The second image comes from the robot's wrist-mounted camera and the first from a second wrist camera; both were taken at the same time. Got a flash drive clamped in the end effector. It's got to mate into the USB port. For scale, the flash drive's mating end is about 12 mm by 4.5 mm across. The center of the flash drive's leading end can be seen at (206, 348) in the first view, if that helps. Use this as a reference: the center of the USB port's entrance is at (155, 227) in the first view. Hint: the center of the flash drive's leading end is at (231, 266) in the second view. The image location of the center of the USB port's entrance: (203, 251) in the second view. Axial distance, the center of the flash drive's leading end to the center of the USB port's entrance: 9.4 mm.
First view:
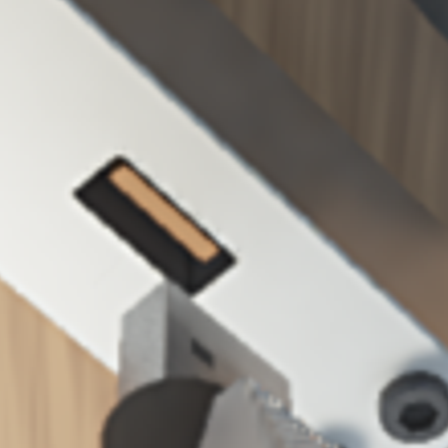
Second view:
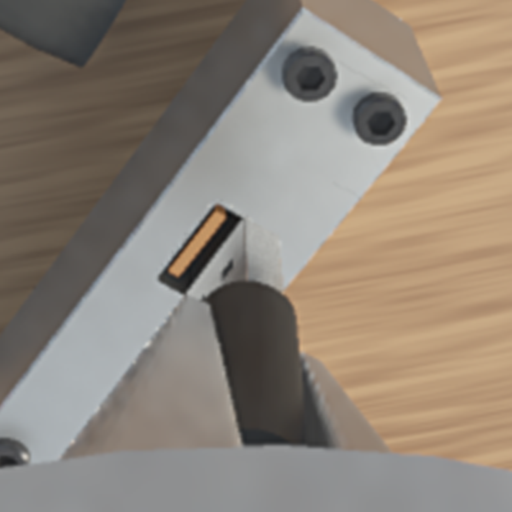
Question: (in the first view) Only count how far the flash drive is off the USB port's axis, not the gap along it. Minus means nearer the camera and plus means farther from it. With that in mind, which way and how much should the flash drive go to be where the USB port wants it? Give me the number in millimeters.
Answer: -3.8 mm
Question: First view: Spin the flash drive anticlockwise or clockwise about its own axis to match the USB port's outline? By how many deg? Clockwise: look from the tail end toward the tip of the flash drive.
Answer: clockwise, 2°
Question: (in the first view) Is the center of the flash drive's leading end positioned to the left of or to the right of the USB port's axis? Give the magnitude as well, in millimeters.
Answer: right, 3.1 mm
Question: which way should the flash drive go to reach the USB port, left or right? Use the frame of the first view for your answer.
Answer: left
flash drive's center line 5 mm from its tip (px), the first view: (207, 391)
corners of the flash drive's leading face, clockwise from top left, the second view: (244, 215), (280, 235), (219, 313), (184, 295)
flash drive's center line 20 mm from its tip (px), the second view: (233, 385)
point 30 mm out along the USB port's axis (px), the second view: (206, 417)
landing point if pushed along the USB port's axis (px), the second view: (229, 221)
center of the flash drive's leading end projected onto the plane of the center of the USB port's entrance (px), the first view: (201, 270)
